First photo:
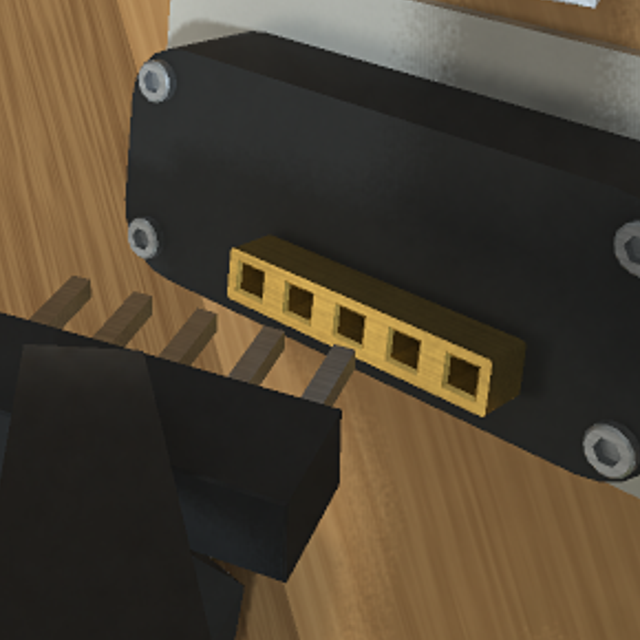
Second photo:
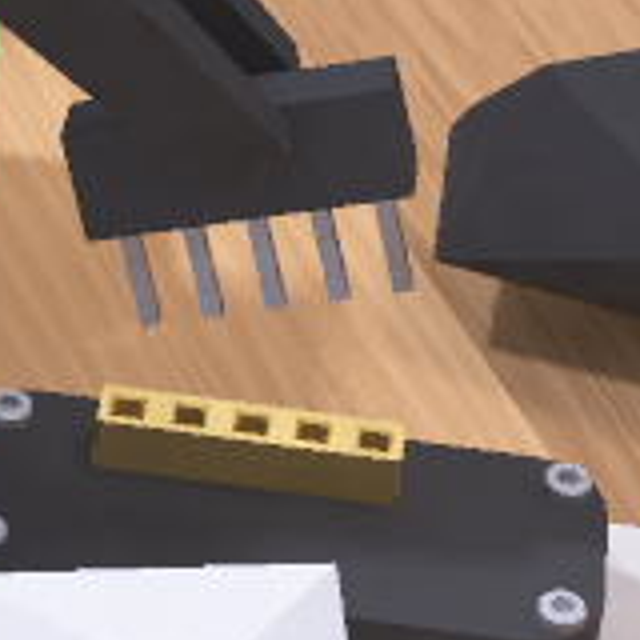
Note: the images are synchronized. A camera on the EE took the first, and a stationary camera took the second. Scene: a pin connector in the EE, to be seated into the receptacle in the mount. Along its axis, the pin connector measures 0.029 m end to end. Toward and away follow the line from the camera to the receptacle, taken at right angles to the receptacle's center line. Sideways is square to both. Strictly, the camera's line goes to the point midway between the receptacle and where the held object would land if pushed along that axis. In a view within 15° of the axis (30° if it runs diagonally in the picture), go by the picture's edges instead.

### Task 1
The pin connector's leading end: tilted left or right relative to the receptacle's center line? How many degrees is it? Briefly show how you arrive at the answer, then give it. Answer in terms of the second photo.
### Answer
Leading end at [277, 304]
10 mm back along its center line: [260, 234]
If it were straight, that would be at [284, 241]
The difference has a component of 25.0 px left
At about 8.15 px/mm, that's 25.0 / 8.15 = 3.1 mm
Its rear end leans asin(3.1 / 10) = 18° that way, so its leading end points right
Answer: Right, 18 deg
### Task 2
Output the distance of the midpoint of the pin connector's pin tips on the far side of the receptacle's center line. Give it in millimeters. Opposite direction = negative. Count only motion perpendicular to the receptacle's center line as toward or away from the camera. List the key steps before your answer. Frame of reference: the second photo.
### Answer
The second photo: leading end at [277, 304], receptacle at [251, 422]
The first photo: leading end at [207, 319], receptacle at [348, 326]
Let g be the gap along the axis, d the offset away from the second photo's camera, and s the offset to the right in the second photo
s ≈ 1.5 mm
In the second photo it looks 14.7 mm out along the axis: 0.77 g + 0.64 d = 14.7
In the first photo it looks -7.1 mm across the axis (down is positive): 0.76 d - 0.65 s = -7.1
Solving: g = 25.8 mm, d = -8.1 mm
Answer: -8.1
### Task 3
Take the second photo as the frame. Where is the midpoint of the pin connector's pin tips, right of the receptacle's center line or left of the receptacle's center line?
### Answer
Right
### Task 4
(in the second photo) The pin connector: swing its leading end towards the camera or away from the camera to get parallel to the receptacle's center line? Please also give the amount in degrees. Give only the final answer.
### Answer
Away, 9 deg
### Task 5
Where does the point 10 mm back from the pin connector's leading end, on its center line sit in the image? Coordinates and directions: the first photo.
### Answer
[169, 367]
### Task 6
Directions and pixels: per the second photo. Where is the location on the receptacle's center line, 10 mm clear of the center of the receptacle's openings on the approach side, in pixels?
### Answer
[258, 362]
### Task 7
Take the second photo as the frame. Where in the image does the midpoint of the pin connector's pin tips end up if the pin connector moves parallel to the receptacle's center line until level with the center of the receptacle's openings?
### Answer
[258, 464]
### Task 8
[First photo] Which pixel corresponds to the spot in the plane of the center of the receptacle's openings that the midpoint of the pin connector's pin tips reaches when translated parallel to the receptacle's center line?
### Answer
[344, 262]
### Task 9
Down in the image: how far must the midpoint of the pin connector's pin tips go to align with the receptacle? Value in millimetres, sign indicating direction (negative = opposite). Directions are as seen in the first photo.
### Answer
7.2
